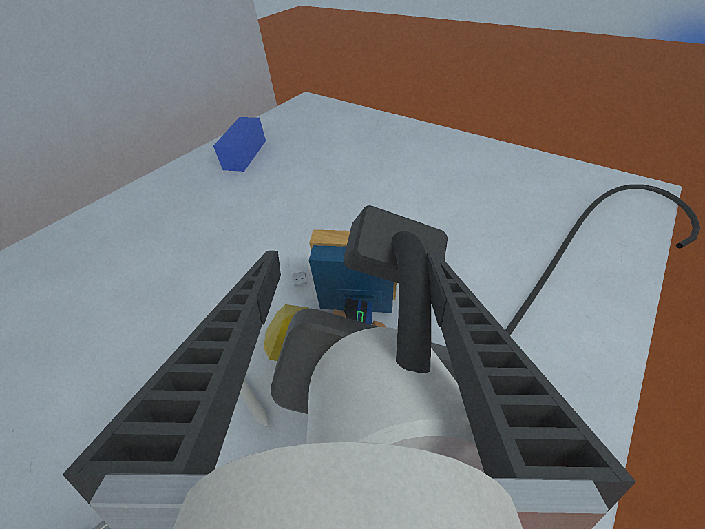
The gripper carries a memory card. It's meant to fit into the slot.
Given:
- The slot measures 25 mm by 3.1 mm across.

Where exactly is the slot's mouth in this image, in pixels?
(359, 296)
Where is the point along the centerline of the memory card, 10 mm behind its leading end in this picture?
(358, 310)
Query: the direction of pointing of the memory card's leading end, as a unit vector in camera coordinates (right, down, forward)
[0.08, -0.80, 0.60]
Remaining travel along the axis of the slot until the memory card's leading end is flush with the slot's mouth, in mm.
2.6 mm
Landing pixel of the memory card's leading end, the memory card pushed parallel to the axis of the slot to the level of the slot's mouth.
(359, 298)
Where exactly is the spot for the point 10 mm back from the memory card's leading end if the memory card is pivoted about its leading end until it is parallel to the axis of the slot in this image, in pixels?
(357, 310)
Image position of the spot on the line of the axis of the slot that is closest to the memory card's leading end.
(358, 298)
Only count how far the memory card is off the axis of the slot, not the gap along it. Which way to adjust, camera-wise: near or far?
Near.
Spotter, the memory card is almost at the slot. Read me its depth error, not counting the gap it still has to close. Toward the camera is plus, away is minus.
-2.2 mm
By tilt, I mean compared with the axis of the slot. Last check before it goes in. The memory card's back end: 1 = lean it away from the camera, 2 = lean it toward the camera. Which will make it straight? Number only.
2
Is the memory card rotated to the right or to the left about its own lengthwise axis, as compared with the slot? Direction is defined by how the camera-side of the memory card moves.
Right
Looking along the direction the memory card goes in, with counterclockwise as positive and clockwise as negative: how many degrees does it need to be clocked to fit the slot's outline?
22°
